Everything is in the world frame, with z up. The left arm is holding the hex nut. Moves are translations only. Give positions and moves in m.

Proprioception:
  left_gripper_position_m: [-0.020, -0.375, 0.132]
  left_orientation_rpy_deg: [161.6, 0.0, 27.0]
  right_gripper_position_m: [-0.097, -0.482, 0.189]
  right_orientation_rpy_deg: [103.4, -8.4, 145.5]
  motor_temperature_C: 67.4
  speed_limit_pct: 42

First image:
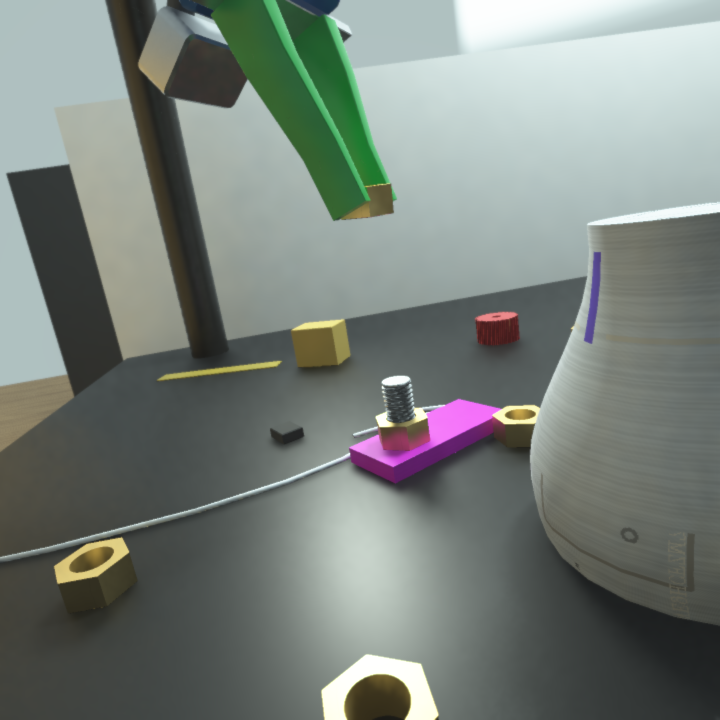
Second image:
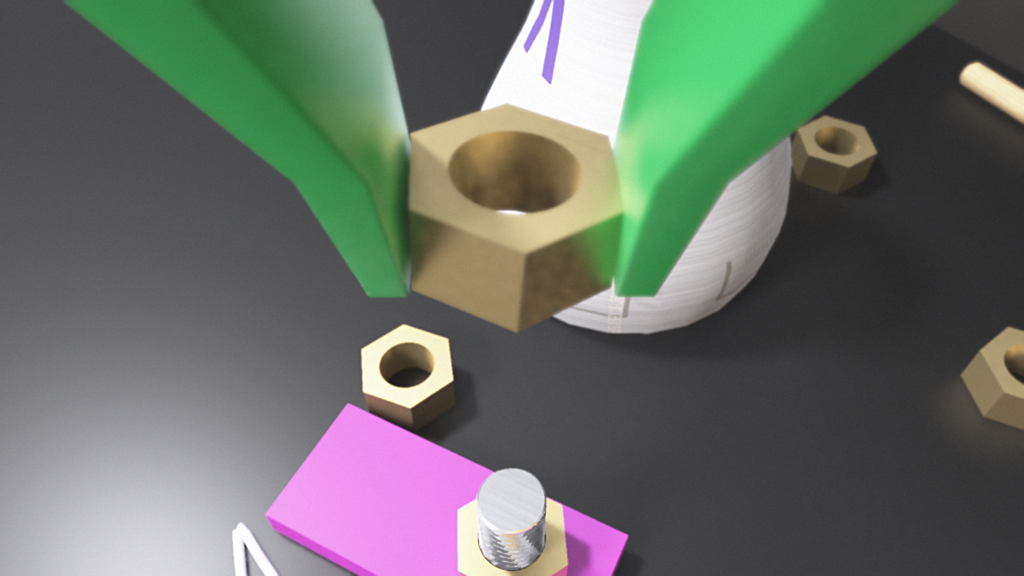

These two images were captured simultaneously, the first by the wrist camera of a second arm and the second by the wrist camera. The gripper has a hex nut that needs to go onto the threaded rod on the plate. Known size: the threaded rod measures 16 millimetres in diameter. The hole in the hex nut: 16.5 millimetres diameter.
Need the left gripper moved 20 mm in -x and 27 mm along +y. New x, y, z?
[-0.040, -0.348, 0.132]
